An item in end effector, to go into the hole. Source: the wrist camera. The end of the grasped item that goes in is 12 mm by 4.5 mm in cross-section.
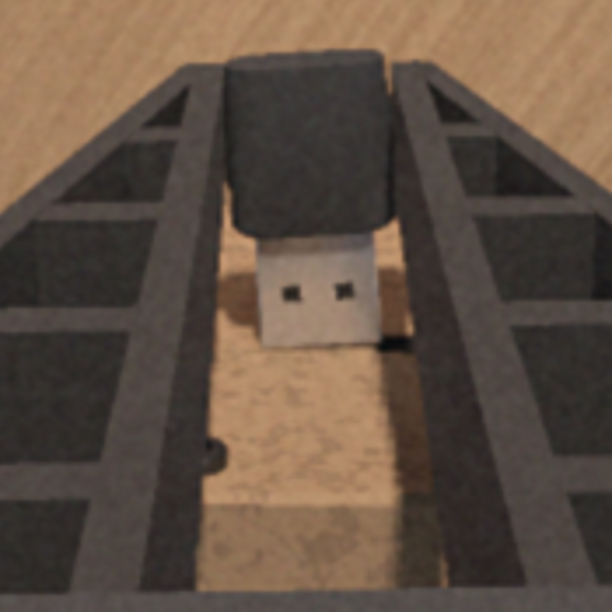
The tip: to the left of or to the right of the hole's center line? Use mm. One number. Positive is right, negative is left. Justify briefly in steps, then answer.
Tip at [320, 337], hole at [437, 343]
Gap along the axis ≈ 0.5 mm
Pushed straight in, it lands at [321, 341]
Its miss has a component of 116.3 px left
Scale that way ≈ 9.85 px/mm
Offset = 116.3 / 9.85 = 11.8 mm
So: -11.8
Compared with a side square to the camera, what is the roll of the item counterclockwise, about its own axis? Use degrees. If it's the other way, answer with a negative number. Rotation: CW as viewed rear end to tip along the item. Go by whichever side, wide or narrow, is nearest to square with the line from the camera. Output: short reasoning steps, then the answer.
Across its tip, its midline runs from [262, 341] to [379, 334]
Square to the camera, that would run from [262, 341] to [379, 334]
So it's rolled about 0°
So: 0
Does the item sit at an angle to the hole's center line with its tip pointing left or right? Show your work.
Tip at [320, 337]
20 mm back along its center line: [309, 148]
If it were straight, that would be at [320, 147]
The difference has a component of 10.6 px left
At about 10.03 px/mm, that's 10.6 / 10.03 = 1.1 mm
Its rear end leans asin(1.1 / 20) = 3° that way, so its tip points right
So: Right
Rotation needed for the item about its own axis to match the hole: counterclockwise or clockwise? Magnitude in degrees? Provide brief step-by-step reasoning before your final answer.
Across its tip, its midline runs from [262, 341] to [379, 334]
Matched to the hole, that would run from [262, 340] to [379, 334]
So it's rolled about 2° counterclockwise
So: Clockwise, 2 degrees
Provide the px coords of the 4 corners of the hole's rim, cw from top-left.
[374, 333], [497, 334], [502, 354], [375, 353]
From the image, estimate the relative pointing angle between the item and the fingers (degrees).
96 degrees
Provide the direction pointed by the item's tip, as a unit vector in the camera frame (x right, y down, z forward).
[0.06, 0.98, 0.17]
